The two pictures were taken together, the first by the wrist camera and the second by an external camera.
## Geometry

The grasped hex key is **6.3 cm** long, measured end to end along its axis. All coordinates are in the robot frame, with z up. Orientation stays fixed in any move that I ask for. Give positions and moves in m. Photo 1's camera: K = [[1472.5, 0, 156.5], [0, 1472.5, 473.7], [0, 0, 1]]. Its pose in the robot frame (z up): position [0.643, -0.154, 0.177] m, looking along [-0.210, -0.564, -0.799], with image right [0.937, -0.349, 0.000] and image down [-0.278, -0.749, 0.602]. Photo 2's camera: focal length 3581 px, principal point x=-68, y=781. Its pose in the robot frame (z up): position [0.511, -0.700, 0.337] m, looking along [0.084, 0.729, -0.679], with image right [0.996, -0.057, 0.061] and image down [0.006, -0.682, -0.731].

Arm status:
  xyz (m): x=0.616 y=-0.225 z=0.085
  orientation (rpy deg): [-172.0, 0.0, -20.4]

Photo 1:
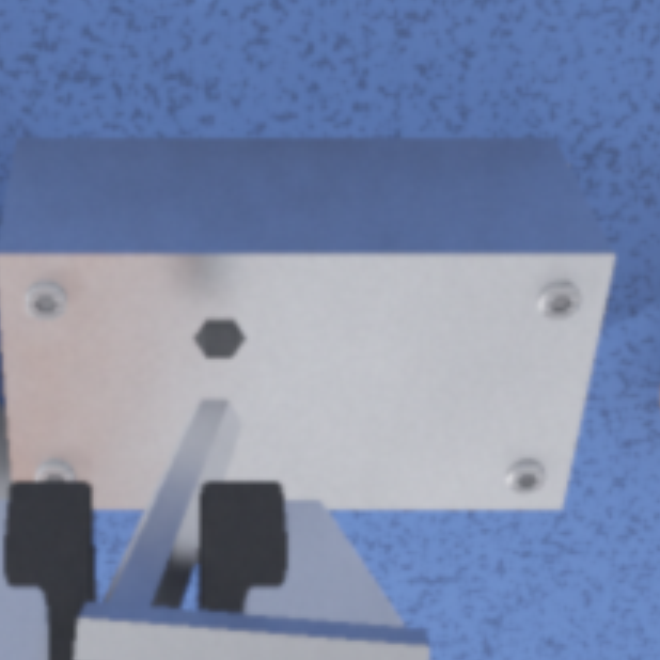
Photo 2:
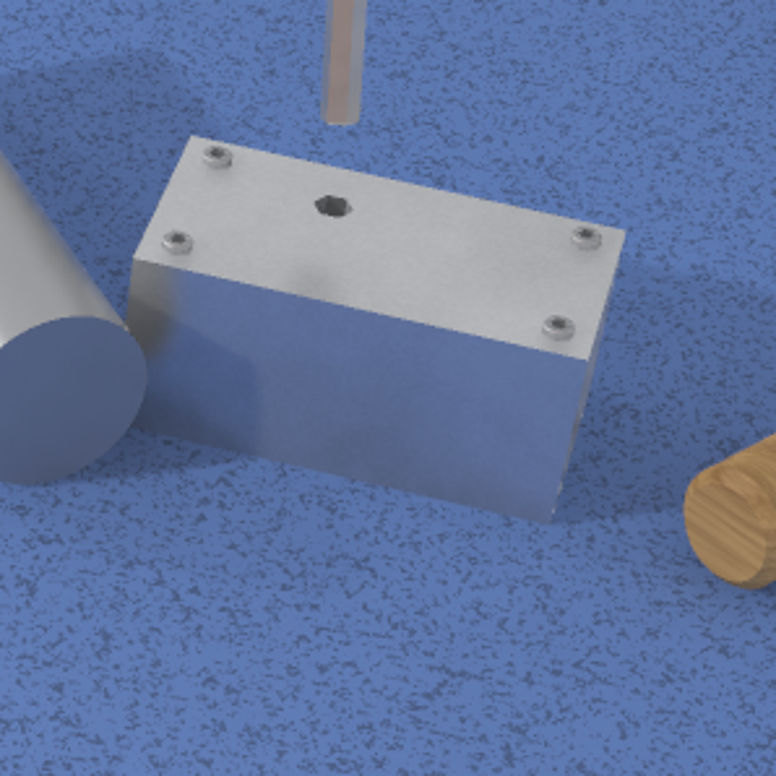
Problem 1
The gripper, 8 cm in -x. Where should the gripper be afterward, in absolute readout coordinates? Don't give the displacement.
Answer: x=0.536 y=-0.225 z=0.085
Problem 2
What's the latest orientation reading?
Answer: [-172.0, 0.0, -20.4]
